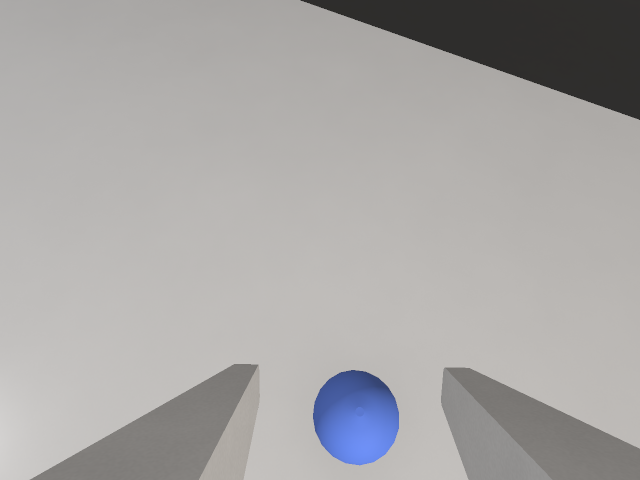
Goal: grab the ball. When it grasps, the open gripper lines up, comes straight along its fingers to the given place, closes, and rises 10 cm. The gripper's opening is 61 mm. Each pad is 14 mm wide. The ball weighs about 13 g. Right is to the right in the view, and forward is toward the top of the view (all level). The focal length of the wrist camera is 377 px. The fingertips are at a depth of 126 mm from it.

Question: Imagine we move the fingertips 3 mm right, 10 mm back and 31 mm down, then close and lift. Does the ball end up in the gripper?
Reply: Yes

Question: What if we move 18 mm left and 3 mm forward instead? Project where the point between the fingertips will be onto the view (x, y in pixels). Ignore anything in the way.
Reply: (297, 374)

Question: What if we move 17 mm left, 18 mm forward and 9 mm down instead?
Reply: (301, 334)
